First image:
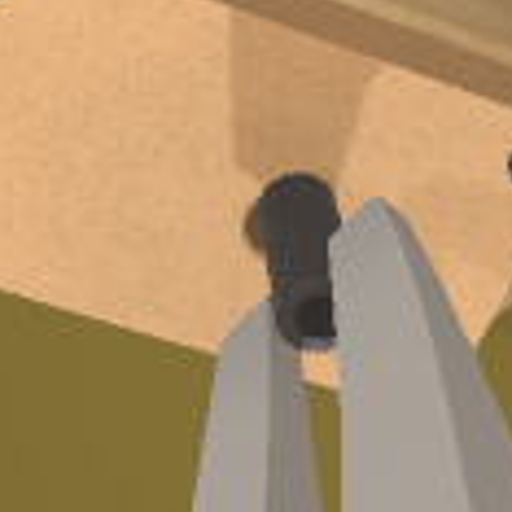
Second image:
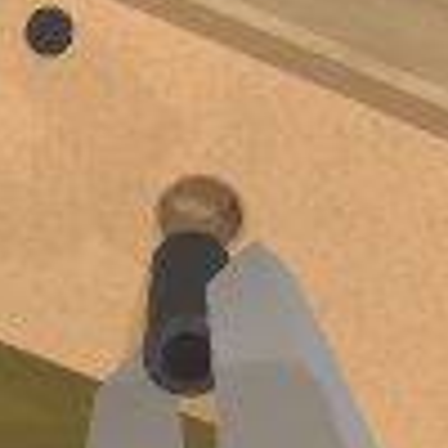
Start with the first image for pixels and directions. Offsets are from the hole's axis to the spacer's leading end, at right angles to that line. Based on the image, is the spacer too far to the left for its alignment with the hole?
No
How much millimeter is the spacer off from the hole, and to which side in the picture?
1.6 mm to the right
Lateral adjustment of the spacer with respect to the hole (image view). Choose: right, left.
Left
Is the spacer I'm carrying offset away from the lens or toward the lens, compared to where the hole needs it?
It's offset toward the lens.
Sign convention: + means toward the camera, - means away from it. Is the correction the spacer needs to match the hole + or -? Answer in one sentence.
The correction is -.
